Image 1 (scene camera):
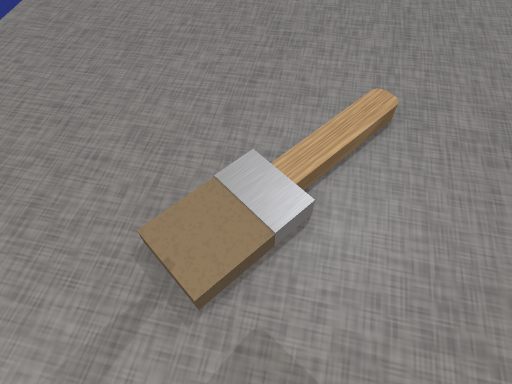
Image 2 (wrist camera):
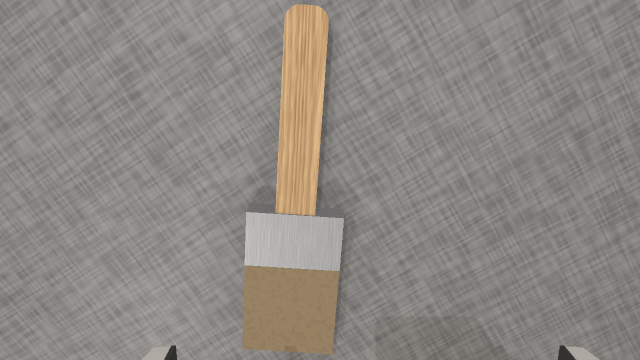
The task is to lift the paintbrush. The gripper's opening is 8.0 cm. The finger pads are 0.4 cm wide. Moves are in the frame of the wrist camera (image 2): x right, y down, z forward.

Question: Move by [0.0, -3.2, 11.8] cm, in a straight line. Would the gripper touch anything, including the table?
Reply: No
